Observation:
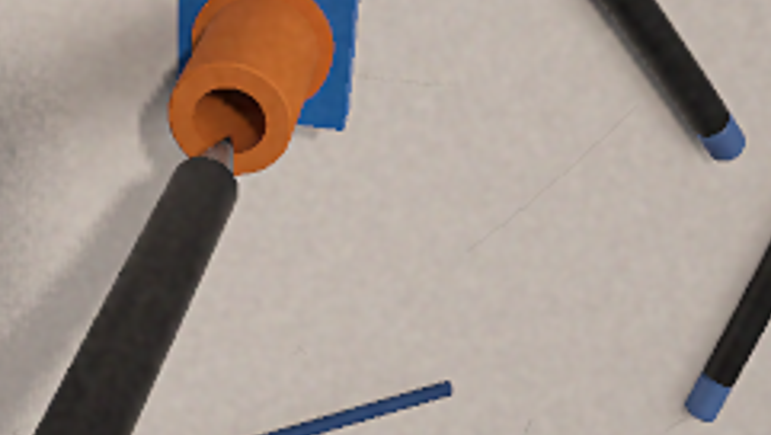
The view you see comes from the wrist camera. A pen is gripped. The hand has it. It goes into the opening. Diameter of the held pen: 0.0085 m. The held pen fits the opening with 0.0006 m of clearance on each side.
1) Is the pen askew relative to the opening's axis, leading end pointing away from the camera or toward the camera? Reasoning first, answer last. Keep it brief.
If it were straight, the pen would be seen about 29° from end-on
It's seen about 30° from end-on
Its tail end leans 30 - 29 = 1° away from the camera, so its leading end points toward the camera
Final answer: toward

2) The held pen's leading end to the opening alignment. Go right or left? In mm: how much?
0.9 mm left

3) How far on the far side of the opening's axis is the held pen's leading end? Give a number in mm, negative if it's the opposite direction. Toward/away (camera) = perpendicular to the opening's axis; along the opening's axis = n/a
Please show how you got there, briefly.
Leading end at (229, 138), opening at (229, 120)
Gap along the axis ≈ 1.6 mm
Pushed straight in, it lands at (231, 132)
Its miss has a component of 10.0 px away from the camera
Scale that way ≈ 6.67 px/mm
Offset = 10.0 / 6.67 = 1.5 mm
Final answer: 1.5
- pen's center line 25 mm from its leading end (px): (180, 235)
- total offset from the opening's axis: 1.7 mm
